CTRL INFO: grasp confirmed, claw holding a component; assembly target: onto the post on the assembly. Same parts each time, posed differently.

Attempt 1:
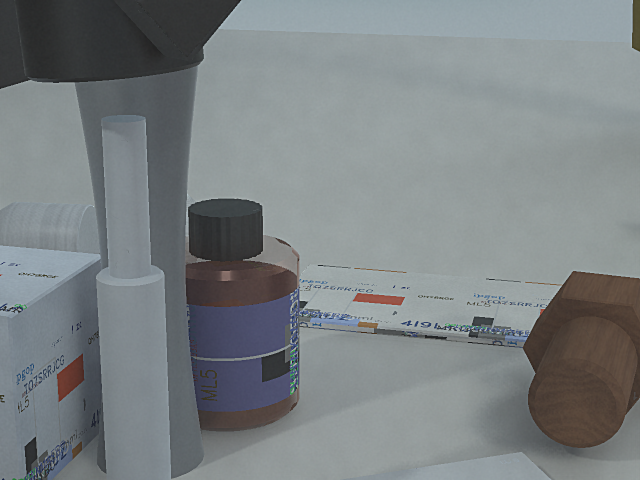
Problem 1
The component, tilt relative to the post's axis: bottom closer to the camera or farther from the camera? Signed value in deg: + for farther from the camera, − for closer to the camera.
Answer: -2
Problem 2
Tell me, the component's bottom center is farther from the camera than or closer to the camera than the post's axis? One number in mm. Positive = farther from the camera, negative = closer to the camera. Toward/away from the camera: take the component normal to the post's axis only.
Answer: 1.5
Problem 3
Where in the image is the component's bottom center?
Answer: (116, 70)
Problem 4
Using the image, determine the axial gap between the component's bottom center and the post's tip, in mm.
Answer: 8.7

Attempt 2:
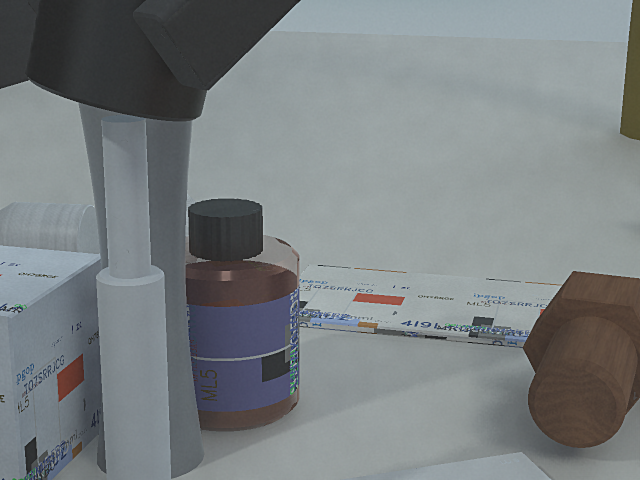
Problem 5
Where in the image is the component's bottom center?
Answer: (114, 96)
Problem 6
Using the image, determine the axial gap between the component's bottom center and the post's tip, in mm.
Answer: 4.0

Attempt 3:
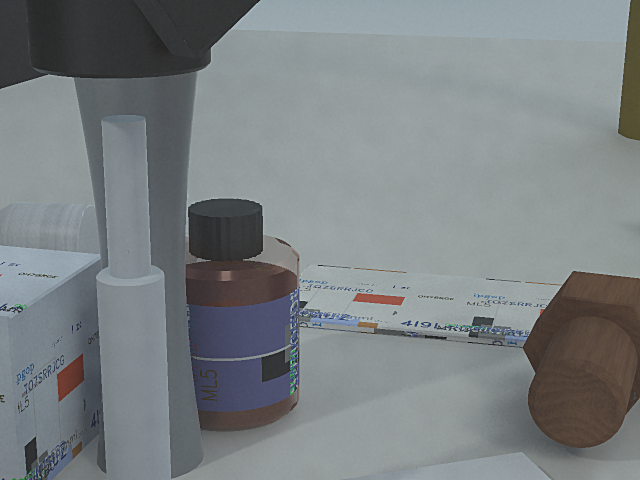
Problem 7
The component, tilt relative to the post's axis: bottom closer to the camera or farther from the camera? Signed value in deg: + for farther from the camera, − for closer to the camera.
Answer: 0
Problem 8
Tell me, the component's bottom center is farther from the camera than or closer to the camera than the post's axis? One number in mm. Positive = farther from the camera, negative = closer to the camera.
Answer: 0.1
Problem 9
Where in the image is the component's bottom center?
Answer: (121, 66)
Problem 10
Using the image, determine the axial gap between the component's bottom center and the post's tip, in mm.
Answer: 9.6

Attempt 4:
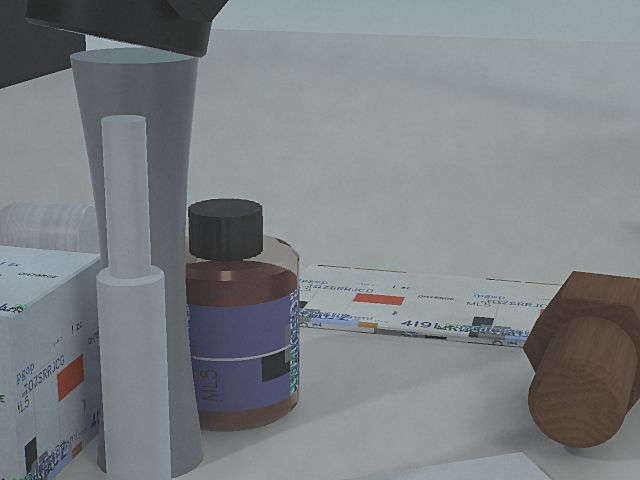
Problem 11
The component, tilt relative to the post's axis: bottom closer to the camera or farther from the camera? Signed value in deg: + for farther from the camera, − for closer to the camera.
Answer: -7
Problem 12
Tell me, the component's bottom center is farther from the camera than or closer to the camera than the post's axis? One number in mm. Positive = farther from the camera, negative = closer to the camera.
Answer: -1.1
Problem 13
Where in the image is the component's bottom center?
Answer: (116, 40)
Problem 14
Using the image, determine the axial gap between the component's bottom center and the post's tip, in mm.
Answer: 14.3

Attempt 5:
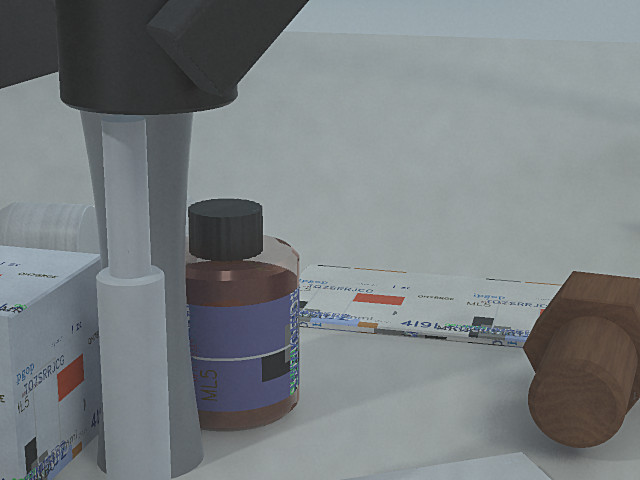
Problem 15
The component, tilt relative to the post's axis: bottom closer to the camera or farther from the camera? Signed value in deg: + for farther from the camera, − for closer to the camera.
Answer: 0
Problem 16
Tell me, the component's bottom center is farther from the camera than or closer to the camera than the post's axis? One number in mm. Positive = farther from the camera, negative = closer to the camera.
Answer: 1.3
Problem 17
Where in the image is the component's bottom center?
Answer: (150, 100)
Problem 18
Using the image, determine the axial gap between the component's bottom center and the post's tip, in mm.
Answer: 3.1

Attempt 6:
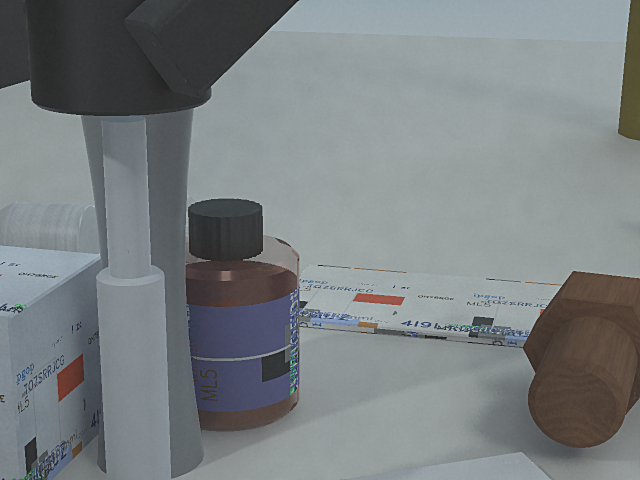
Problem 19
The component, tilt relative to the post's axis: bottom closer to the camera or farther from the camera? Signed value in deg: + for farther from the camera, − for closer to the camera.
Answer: 0
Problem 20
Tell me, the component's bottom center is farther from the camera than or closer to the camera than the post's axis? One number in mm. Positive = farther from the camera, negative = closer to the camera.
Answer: 0.0
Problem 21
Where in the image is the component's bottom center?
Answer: (122, 101)
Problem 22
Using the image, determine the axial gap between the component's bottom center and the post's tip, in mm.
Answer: 3.2

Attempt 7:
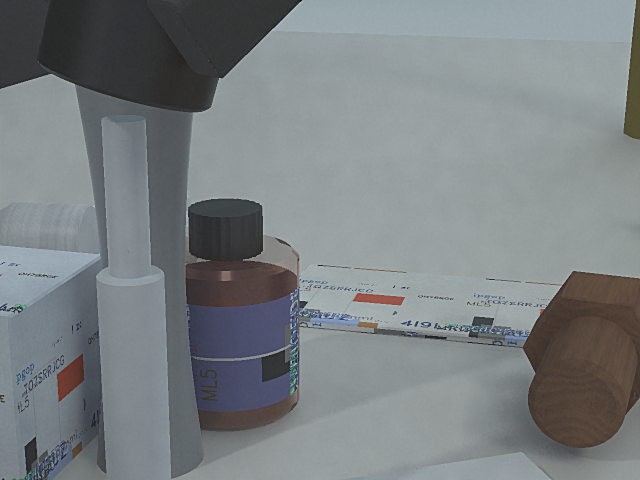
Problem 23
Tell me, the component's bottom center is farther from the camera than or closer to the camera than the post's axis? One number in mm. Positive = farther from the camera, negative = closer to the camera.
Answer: 0.0
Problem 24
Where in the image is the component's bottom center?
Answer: (124, 85)
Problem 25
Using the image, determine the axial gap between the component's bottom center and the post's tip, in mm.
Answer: 6.0

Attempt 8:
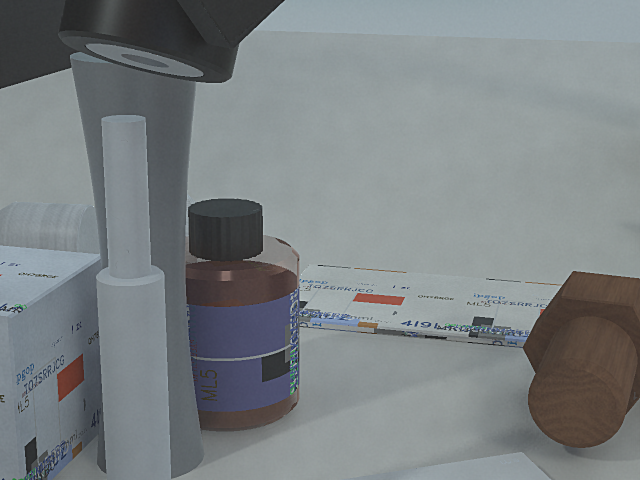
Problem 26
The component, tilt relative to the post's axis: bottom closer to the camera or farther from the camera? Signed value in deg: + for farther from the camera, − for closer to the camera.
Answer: -15
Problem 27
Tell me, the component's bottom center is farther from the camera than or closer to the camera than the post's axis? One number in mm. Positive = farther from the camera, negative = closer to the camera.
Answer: 2.4
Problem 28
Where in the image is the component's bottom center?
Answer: (145, 60)
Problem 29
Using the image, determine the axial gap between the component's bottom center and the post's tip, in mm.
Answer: 10.2
